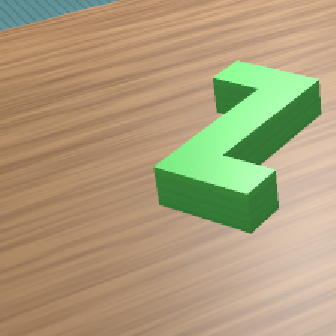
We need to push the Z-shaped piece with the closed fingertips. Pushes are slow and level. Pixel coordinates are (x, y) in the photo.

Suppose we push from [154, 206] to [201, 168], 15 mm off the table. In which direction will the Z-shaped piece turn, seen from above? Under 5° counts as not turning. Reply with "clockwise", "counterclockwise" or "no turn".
no turn
